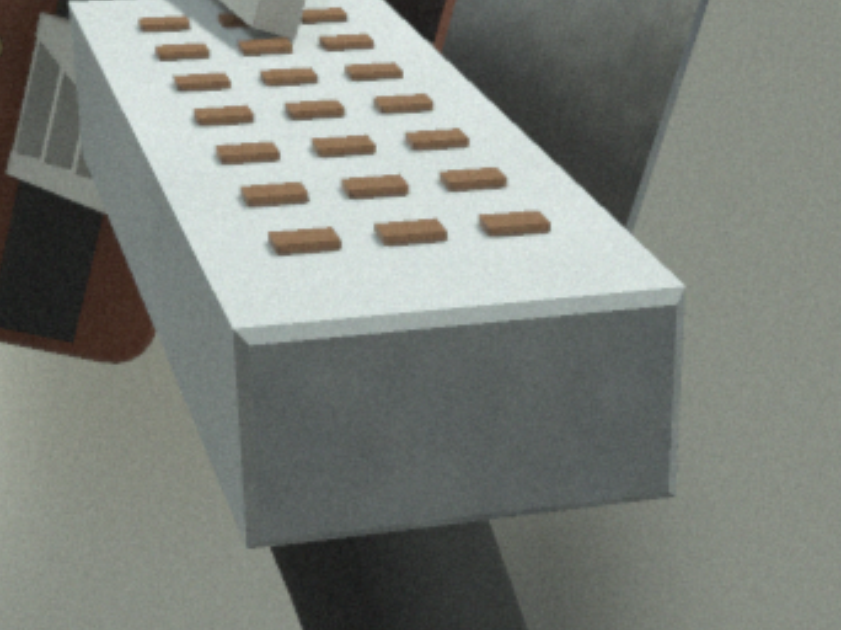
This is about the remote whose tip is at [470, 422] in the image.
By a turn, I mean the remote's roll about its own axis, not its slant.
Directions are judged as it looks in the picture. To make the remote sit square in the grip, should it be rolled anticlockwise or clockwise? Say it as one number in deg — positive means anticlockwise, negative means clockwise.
-18
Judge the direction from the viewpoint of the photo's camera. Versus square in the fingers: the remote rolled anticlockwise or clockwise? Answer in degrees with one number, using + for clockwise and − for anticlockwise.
-18
